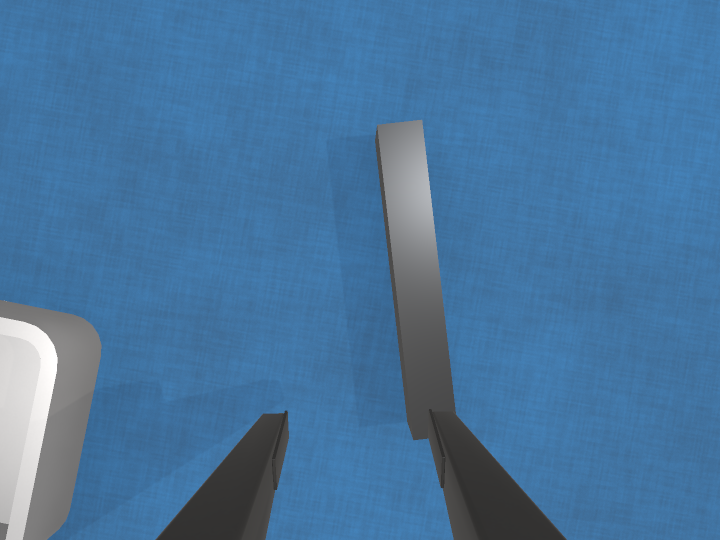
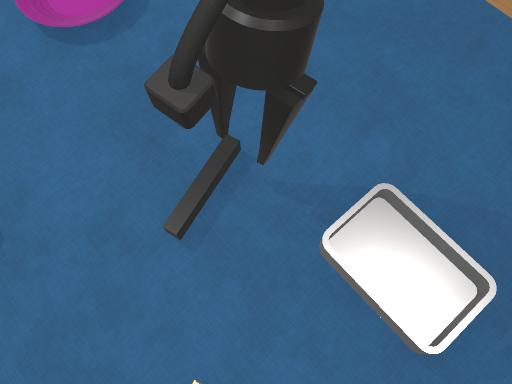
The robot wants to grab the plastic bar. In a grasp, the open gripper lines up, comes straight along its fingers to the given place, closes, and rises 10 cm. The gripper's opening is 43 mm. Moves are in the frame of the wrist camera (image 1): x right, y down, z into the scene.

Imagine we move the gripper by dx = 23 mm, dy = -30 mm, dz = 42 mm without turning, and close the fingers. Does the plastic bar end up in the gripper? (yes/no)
yes

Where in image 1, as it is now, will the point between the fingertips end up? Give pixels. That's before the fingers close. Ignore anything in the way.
(417, 311)

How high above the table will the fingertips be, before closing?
20 mm
